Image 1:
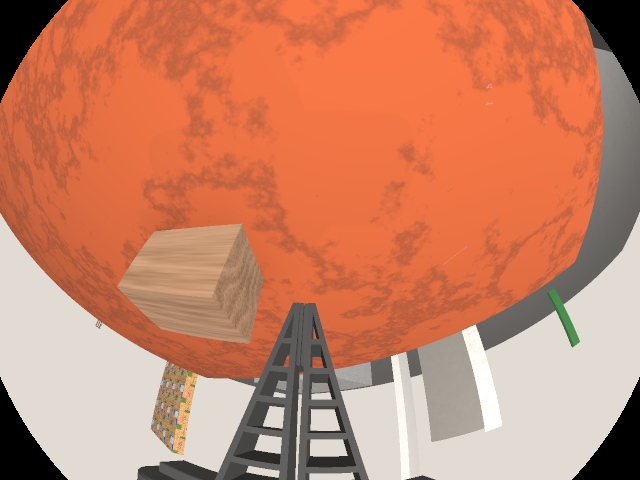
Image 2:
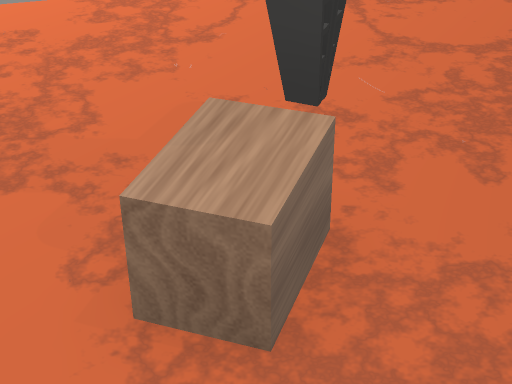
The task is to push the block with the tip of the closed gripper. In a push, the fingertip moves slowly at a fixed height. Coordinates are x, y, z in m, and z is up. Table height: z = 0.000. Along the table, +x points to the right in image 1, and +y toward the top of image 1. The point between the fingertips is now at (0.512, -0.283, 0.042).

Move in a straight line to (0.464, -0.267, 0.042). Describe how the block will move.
It slides, and turns counterclockwise by about 10° (seen from above).

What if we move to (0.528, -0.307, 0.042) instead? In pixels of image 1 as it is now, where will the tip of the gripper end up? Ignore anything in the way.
(332, 328)

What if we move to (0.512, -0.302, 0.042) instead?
(306, 324)

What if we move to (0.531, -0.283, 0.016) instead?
(338, 274)
